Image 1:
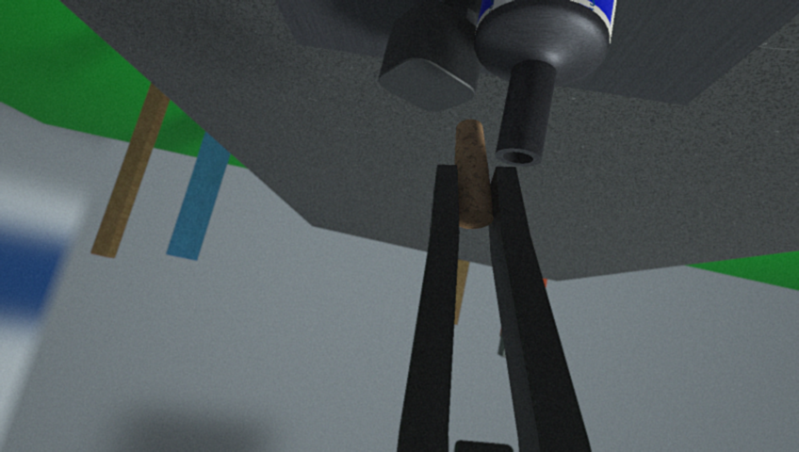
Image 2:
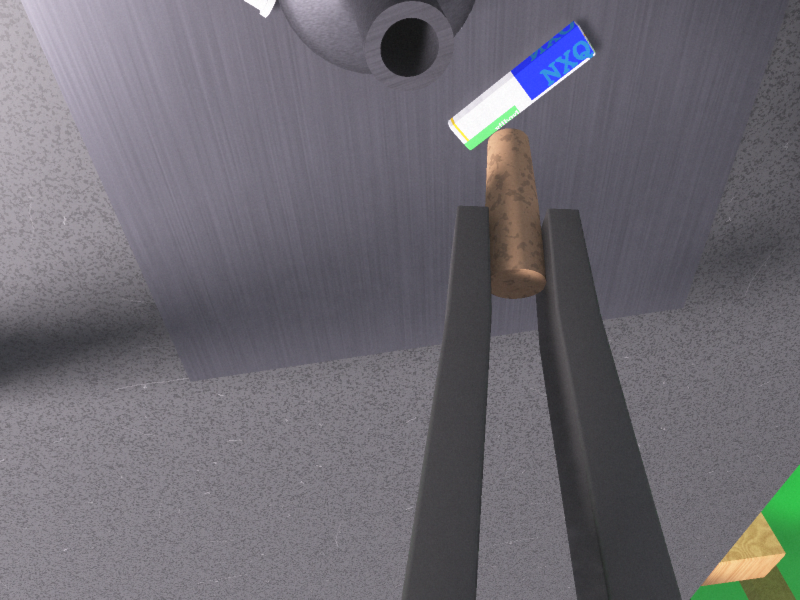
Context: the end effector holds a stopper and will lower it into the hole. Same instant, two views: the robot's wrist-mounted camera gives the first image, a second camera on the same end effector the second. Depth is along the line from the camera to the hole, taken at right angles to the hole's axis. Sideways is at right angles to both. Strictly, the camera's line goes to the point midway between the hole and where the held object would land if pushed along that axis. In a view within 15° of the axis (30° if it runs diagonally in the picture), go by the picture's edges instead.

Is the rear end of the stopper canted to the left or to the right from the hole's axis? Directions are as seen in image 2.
left
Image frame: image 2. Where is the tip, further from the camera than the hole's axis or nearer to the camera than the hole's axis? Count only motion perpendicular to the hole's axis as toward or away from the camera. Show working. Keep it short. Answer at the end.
Image 2: tip at (508, 142), hole at (409, 48)
Image 1: tip at (469, 128), hole at (517, 157)
Let g be the gap along the axis, d the offset away from image 2's camera, and s the offset to the right in image 2
s ≈ 10.8 mm
In image 2 it looks 29.0 mm out along the axis: 0.4 g + 0.91 d - 0.08 s = 29.0
In image 1 it looks -8.5 mm out along the axis: 0.93 g - 0.36 d + 0.11 s = -8.5
Solving: g = 2.0 mm, d = 32.0 mm
Answer: further
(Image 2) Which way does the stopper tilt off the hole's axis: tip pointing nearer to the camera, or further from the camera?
nearer
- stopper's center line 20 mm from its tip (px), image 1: (471, 171)
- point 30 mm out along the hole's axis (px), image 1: (505, 225)
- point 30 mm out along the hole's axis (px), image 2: (435, 113)
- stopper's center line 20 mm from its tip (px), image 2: (511, 209)
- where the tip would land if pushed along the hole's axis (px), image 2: (506, 138)
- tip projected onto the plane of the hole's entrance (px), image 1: (470, 123)
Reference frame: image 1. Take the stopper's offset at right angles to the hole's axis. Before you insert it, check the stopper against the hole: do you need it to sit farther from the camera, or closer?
Farther
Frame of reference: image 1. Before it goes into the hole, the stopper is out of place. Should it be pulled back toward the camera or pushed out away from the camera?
Pushed out
